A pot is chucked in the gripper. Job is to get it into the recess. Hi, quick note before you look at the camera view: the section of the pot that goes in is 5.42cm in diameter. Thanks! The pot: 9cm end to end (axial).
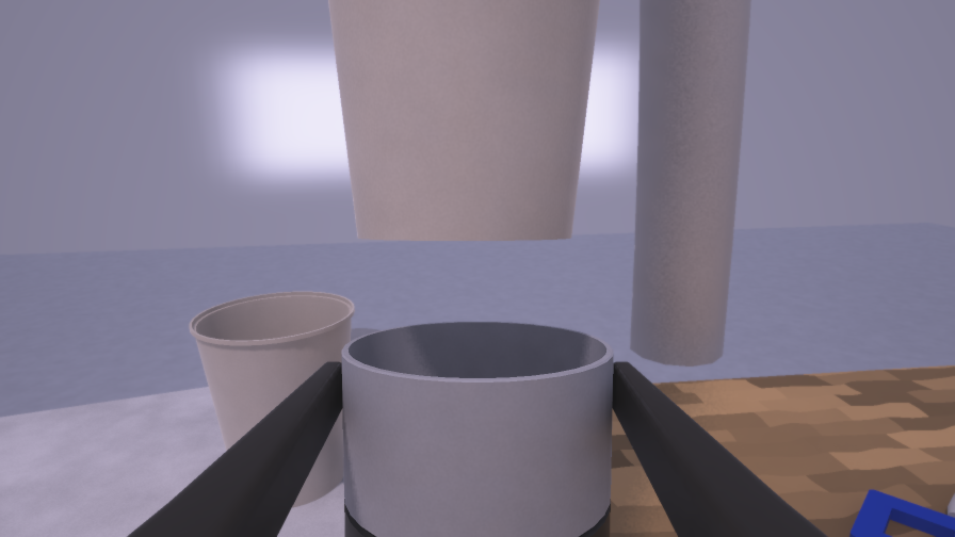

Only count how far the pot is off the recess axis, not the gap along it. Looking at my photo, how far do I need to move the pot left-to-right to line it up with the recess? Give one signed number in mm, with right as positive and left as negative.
+3 mm
